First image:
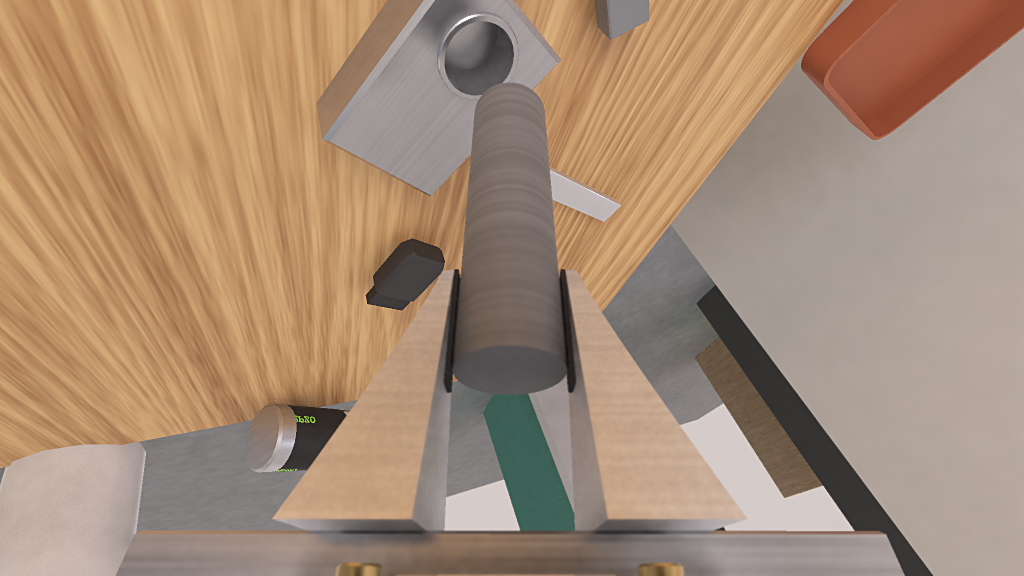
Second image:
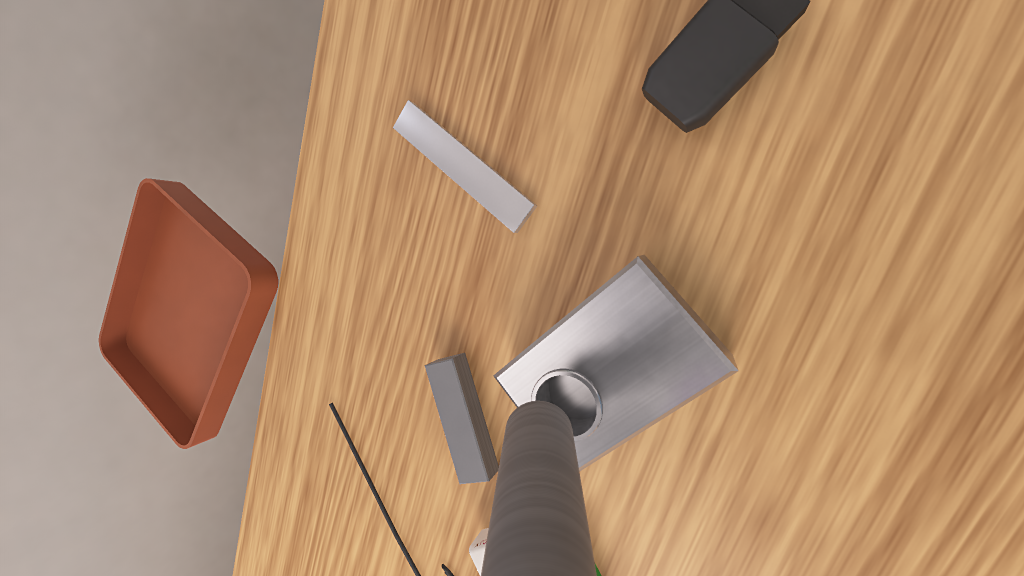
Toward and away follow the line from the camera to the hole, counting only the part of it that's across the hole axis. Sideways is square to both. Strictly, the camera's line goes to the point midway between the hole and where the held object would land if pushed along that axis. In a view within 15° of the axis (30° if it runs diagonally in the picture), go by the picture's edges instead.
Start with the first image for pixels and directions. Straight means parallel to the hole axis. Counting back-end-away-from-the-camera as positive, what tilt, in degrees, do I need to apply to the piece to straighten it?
11 degrees

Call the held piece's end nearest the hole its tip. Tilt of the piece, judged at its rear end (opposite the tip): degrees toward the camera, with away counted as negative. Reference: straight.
11°

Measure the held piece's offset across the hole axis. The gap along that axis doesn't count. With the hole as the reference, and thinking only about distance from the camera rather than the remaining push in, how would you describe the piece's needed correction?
Closer to the camera

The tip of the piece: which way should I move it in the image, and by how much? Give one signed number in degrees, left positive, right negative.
16°

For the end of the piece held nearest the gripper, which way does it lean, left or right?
left
